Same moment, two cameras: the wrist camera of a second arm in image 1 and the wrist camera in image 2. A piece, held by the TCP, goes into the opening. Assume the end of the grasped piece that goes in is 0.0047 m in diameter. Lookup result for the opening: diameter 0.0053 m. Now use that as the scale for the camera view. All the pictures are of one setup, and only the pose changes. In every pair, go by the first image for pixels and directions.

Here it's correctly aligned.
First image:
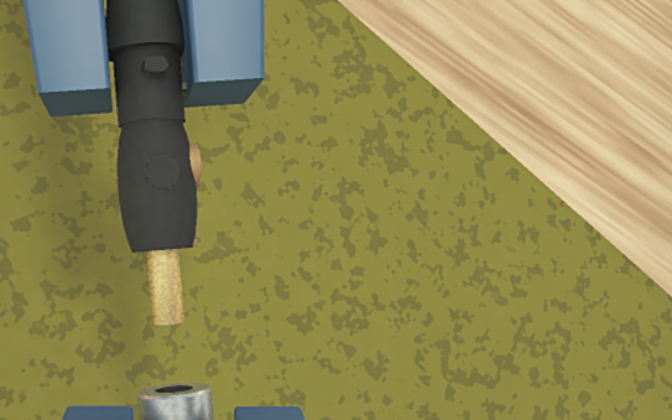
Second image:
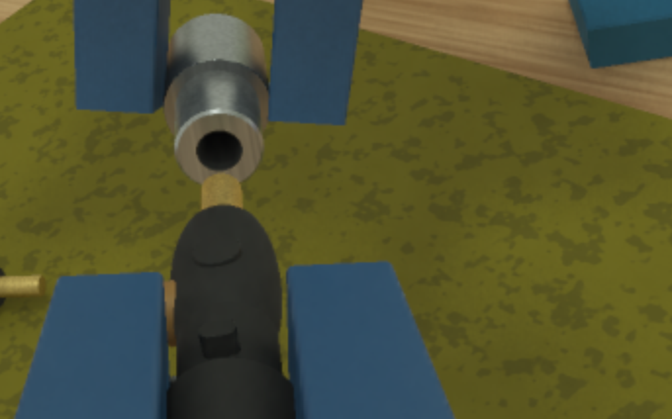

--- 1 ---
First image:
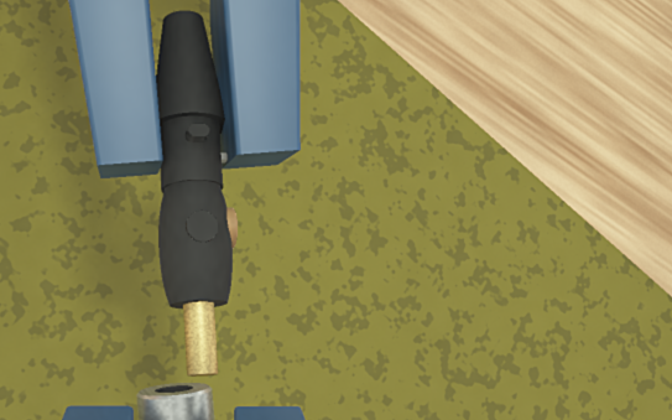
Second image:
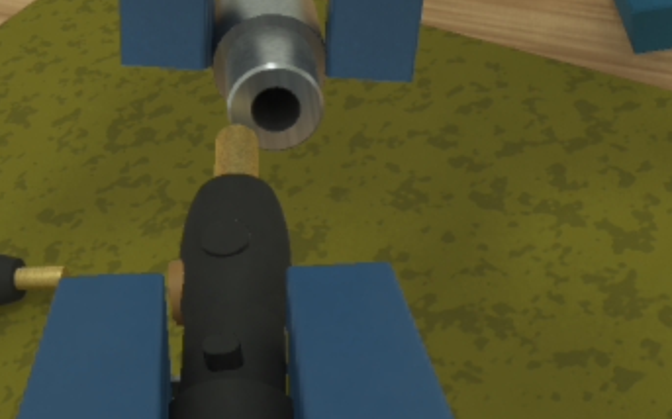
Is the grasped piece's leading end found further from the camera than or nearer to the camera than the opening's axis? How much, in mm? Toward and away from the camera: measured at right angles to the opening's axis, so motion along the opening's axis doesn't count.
3.3 mm further
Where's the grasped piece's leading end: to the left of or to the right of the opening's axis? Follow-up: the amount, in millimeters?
4.3 mm right
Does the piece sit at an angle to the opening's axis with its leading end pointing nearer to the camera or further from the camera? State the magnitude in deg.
12.8 deg nearer
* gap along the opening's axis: 1.1 mm

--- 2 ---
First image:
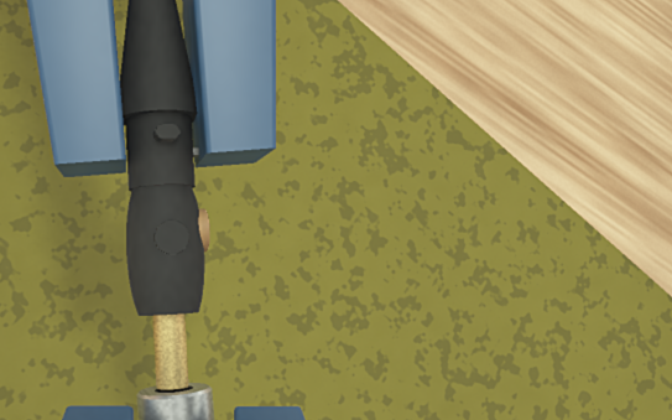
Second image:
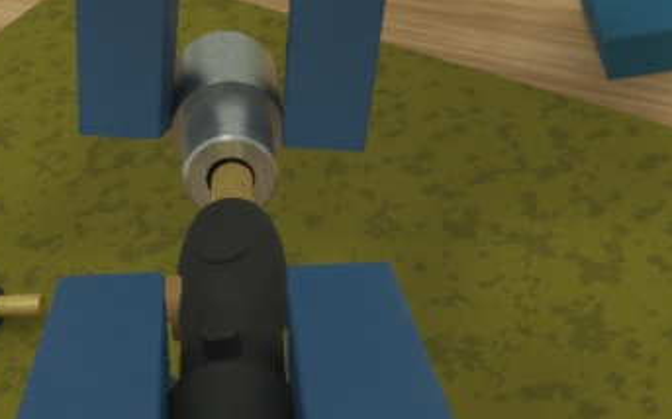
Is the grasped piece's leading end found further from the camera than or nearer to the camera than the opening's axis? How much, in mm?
0.1 mm nearer
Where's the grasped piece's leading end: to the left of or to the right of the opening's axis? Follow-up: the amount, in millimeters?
0.2 mm left
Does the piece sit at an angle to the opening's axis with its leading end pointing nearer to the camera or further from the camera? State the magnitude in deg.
2.5 deg nearer
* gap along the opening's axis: 0.3 mm

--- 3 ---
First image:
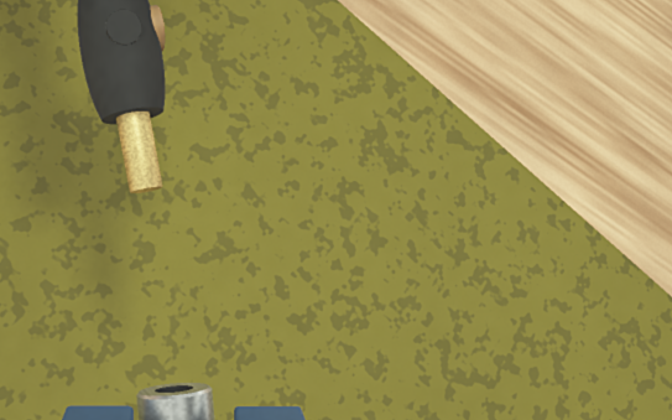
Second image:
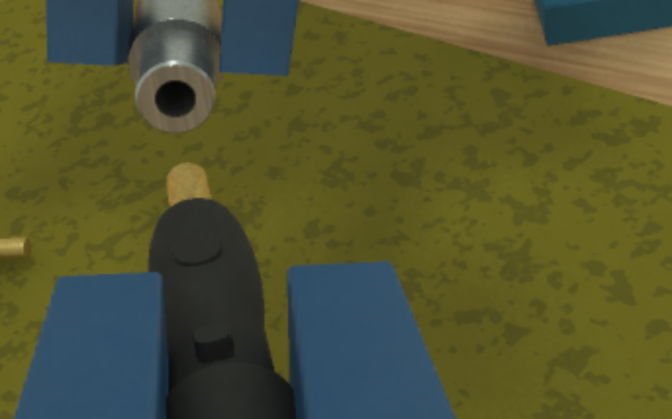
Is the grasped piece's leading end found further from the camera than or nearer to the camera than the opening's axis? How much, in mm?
3.7 mm nearer
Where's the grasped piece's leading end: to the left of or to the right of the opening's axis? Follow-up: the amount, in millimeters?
1.6 mm left
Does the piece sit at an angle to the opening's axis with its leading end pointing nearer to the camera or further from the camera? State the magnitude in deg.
2.8 deg nearer
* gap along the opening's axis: 28.5 mm
